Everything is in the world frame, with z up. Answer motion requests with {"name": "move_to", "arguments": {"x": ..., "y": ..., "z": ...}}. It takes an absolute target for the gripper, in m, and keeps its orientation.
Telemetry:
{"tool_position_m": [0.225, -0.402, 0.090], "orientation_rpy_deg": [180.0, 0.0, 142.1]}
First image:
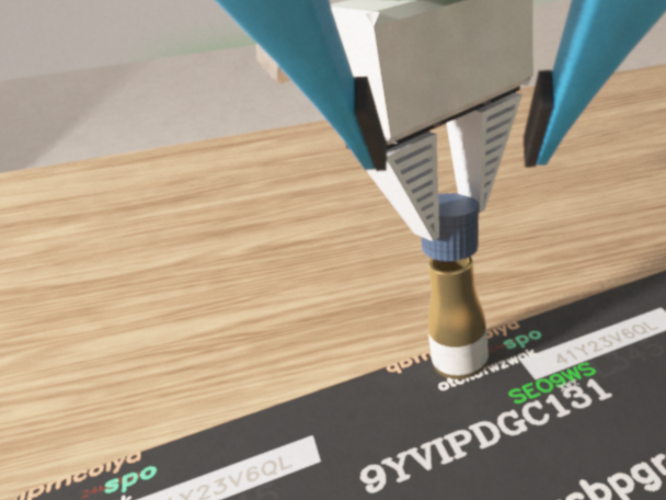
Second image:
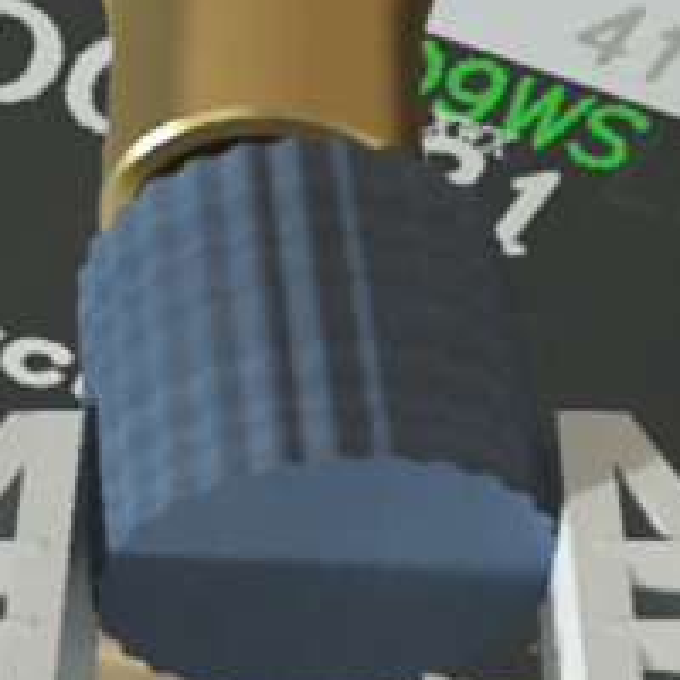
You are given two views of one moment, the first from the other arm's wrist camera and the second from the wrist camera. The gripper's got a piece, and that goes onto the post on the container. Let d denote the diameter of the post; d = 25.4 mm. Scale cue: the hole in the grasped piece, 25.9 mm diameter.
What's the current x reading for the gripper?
0.225 m
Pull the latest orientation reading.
[180.0, 0.0, 142.1]
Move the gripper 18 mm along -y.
{"name": "move_to", "arguments": {"x": 0.225, "y": -0.420, "z": 0.090}}
